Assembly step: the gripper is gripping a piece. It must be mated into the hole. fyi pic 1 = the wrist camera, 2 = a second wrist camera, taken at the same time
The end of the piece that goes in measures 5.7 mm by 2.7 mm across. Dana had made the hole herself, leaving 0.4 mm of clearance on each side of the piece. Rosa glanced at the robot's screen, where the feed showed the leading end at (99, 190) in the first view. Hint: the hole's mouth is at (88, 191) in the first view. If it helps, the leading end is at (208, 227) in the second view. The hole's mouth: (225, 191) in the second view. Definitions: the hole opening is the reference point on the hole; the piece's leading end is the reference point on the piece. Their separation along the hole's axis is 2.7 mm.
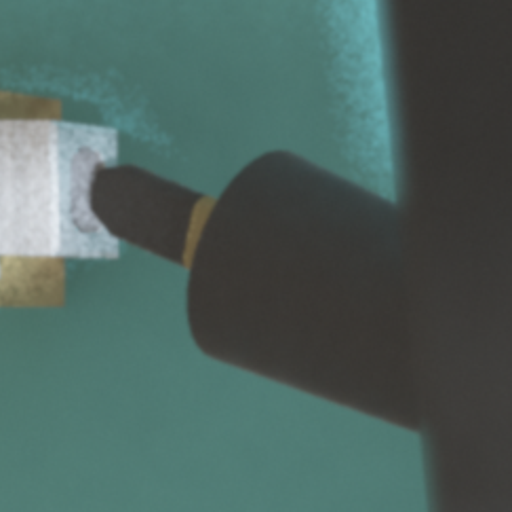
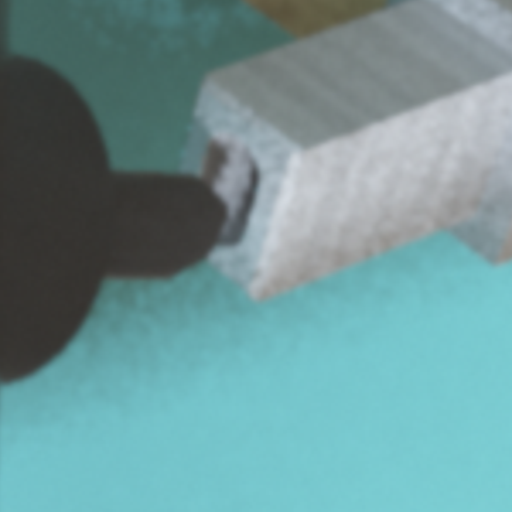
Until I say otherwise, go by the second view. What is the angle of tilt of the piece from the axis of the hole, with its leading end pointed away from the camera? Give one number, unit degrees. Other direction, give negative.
12

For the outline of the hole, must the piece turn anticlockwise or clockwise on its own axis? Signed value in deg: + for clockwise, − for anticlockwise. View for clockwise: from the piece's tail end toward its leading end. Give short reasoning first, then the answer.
Across its leading end, its midline runs from (194, 258) to (222, 196)
Matched to the hole, that would run from (191, 256) to (225, 199)
So it's rolled about 7° anticlockwise
Final answer: 7

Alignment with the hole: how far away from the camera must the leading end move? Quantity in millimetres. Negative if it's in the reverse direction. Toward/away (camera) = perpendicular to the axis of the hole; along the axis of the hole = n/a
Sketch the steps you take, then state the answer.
The second view: leading end at (208, 227), hole at (225, 191)
The first view: leading end at (99, 190), hole at (88, 191)
Let g be the gap along the axis, d the offset away from the second view's camera, and s the offset downward in the second view
s ≈ 1.4 mm
In the second view it looks 1.4 mm out along the axis: 0.78 g + 0.62 d = 1.4
In the first view it looks -0.1 mm across the axis (down is positive): -0.74 d - 0.67 s = -0.1
Solving: g = 2.7 mm, d = -1.1 mm
Final answer: 1.1

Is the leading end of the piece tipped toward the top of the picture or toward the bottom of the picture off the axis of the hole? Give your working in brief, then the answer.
Leading end at (208, 227)
10 mm back along its center line: (54, 222)
If it were straight, that would be at (45, 290)
The difference has a component of 60.1 px toward the top of the picture
At about 21.05 px/mm, that's 60.1 / 21.05 = 2.9 mm
Its tail end leans asin(2.9 / 10) = 17° that way, so its leading end points toward the bottom of the picture
Final answer: Down
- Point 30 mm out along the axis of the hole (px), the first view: (427, 192)
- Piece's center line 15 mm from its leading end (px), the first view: (267, 262)
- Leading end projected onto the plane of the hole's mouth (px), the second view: (251, 211)
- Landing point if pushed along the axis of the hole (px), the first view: (71, 190)
